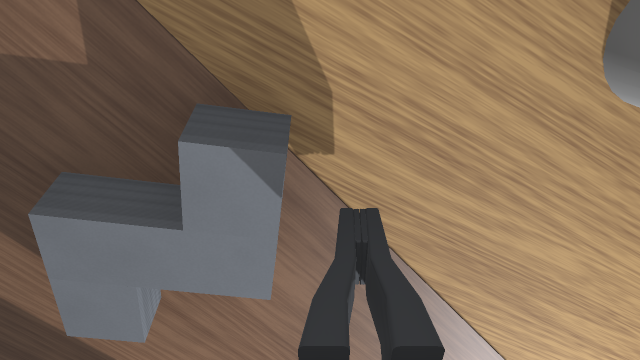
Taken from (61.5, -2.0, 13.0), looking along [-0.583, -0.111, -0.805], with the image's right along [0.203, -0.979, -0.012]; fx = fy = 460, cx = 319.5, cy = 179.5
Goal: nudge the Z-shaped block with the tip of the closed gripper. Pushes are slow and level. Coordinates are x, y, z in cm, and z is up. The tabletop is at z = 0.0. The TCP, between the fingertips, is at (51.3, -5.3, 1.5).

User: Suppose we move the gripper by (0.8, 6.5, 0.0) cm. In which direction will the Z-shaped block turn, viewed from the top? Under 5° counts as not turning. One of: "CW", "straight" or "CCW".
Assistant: CCW
